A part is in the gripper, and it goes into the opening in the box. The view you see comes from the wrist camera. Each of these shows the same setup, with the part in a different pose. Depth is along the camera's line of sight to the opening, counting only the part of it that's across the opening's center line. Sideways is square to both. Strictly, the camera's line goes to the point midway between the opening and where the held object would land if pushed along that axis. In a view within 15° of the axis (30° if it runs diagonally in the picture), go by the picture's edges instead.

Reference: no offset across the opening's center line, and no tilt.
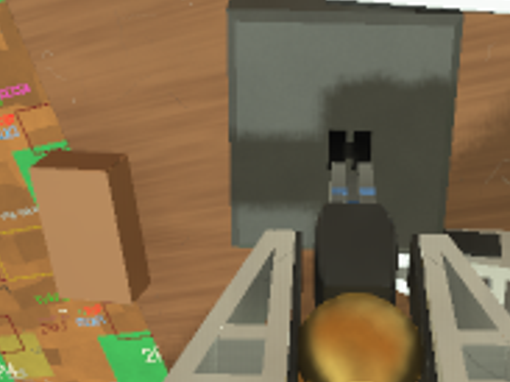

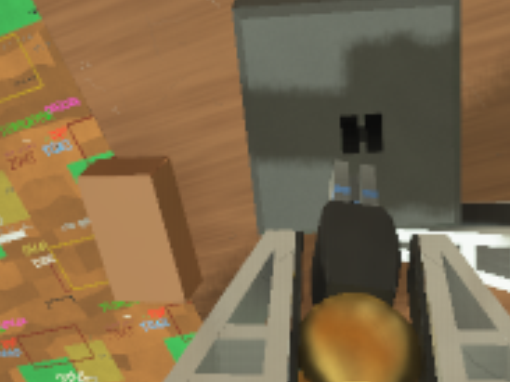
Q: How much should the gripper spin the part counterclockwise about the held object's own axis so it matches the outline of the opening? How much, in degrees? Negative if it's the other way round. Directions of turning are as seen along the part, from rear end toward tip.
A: 13
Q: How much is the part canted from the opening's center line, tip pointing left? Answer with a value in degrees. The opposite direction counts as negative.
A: 1
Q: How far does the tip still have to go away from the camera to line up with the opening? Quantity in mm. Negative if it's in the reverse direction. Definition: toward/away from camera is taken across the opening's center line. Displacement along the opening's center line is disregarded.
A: 0.0
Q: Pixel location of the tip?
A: (350, 180)
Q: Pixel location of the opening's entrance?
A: (362, 134)
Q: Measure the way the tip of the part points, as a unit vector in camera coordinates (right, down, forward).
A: [0.02, -0.48, 0.88]
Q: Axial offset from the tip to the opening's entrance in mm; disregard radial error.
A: 18.2 mm

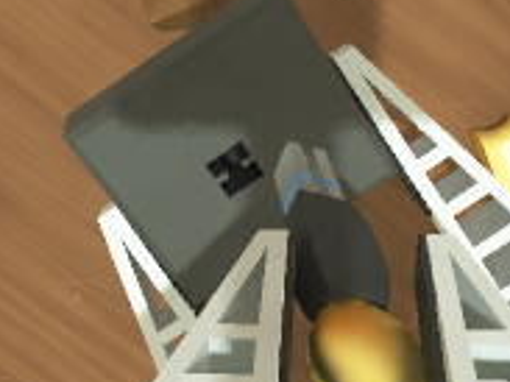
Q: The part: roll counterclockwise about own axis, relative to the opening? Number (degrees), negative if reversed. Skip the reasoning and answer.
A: 38
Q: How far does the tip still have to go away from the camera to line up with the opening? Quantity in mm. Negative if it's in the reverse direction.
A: 0.8
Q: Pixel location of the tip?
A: (298, 162)
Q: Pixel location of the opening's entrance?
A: (235, 170)
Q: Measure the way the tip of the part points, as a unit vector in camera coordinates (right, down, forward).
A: [-0.18, -0.57, 0.80]
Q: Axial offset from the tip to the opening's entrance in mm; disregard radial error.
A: 12.1 mm

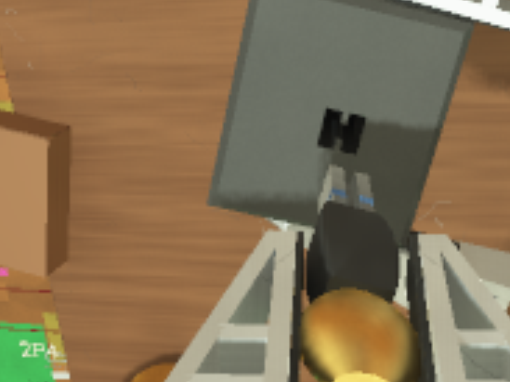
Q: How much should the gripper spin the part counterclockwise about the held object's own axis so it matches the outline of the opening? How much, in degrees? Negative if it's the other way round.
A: 3
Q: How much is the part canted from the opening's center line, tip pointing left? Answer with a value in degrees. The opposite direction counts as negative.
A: 1
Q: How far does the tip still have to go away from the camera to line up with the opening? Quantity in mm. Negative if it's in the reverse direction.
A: -2.3
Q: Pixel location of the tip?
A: (343, 187)
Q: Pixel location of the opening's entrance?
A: (341, 131)
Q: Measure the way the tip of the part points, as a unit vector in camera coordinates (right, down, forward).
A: [-0.01, -0.44, 0.90]
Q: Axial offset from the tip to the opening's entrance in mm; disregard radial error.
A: 19.0 mm

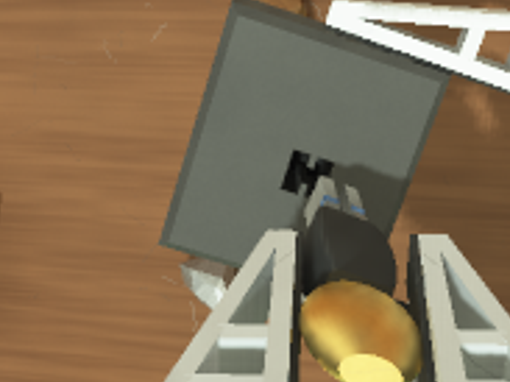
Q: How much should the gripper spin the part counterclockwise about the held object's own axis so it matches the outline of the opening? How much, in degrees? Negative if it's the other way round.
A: 4
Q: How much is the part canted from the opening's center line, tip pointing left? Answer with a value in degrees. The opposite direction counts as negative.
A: 0
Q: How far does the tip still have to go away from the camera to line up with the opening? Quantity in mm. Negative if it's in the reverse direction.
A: -1.8
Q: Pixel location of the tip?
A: (330, 199)
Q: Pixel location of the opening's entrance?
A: (307, 175)
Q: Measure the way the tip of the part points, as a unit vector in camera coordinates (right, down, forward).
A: [-0.05, -0.37, 0.93]
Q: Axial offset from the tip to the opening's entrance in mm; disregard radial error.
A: 9.4 mm

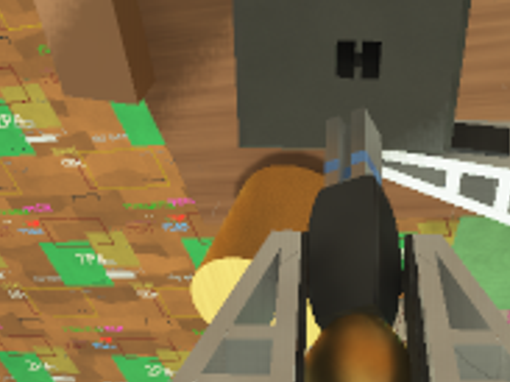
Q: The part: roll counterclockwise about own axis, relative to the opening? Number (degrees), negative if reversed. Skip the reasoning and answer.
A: 26
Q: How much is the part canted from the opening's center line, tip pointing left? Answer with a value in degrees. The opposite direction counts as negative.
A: -1
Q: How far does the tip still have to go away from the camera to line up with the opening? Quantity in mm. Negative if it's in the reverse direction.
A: -1.0
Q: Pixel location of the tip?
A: (353, 127)
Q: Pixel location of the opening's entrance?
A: (358, 60)
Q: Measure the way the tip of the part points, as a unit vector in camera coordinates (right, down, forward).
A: [0.03, -0.75, 0.67]
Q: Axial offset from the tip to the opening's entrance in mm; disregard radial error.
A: 16.3 mm

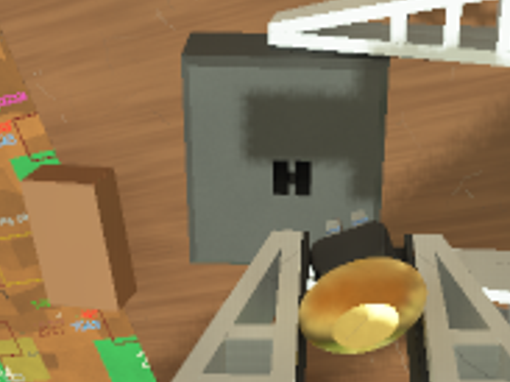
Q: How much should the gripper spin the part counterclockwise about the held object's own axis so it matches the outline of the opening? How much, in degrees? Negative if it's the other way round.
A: -21
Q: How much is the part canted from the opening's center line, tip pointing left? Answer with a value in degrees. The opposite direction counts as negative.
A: 0
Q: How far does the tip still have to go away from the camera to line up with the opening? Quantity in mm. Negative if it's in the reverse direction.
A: 4.5
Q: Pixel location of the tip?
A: (351, 233)
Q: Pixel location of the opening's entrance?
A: (292, 178)
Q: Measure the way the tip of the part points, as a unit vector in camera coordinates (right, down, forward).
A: [0.02, -0.18, 0.98]
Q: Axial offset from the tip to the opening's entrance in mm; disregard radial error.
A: 30.4 mm

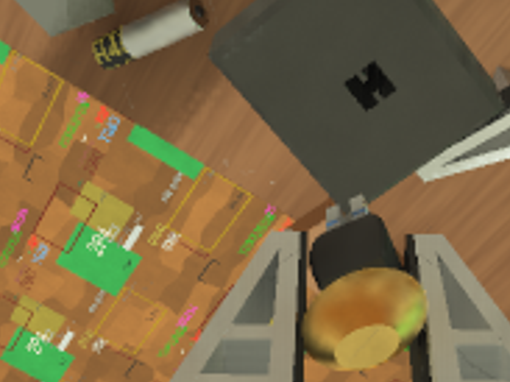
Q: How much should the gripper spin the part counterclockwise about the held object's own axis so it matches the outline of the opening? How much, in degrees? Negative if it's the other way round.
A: 15
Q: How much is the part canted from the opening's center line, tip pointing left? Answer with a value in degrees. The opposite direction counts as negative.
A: 1
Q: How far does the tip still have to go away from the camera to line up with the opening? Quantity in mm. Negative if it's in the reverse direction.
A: -8.8
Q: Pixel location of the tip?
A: (351, 219)
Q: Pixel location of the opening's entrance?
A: (370, 86)
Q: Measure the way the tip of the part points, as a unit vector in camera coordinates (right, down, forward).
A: [0.01, -0.26, 0.96]
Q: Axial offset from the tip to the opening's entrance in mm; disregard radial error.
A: 35.2 mm
